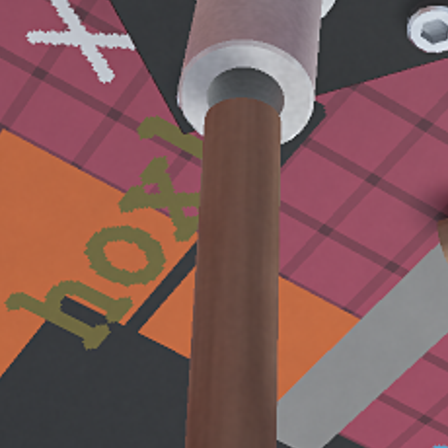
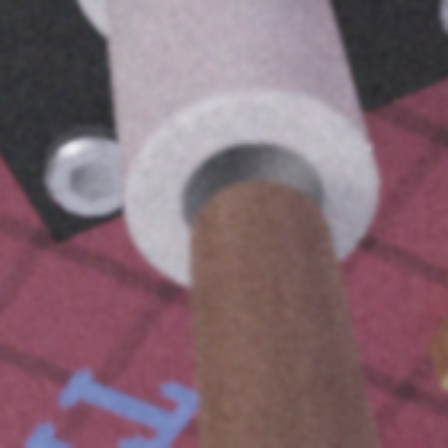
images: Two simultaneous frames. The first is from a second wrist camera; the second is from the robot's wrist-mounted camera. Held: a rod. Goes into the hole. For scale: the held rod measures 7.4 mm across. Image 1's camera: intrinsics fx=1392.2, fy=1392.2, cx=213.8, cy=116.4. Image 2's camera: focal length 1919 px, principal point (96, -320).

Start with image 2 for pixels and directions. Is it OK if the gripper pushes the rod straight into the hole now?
No. Tilt the rod's rear end 15 deg further from the camera, pivoting on its tip. Then slide it straight in.
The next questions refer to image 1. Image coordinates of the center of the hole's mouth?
(245, 99)
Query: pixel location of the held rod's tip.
(242, 122)
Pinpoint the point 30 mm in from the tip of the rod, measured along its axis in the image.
(232, 405)
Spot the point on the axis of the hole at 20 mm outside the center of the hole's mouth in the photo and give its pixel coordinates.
(225, 234)
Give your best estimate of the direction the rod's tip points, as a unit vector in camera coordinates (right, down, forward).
[0.04, -0.78, 0.63]
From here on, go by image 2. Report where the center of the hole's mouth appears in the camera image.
(252, 201)
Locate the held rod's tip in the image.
(260, 248)
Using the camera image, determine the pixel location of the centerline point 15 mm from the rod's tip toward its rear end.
(283, 409)
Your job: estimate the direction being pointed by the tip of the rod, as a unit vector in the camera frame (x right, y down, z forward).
[0.02, -0.17, 0.99]
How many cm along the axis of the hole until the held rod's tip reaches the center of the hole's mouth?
0.37 cm
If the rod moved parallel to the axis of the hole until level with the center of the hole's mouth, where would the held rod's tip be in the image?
(251, 200)
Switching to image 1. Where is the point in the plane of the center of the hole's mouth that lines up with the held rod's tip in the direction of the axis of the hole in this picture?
(246, 99)
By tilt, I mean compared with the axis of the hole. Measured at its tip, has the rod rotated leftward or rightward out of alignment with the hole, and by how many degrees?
Leftward, 5°
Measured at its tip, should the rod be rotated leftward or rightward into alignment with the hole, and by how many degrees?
Rightward, 5°
